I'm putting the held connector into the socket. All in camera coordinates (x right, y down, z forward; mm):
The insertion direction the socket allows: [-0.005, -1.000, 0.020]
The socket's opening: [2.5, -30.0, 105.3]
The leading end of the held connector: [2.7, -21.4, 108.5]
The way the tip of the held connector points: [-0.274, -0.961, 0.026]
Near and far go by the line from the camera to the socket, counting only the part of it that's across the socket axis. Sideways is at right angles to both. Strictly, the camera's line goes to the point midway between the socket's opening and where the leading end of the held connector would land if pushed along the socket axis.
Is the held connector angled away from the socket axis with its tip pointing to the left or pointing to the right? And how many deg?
16° left

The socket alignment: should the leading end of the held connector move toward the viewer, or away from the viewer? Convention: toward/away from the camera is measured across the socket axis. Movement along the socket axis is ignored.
Toward

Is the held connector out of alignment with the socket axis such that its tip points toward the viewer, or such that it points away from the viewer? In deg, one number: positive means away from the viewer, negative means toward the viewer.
0
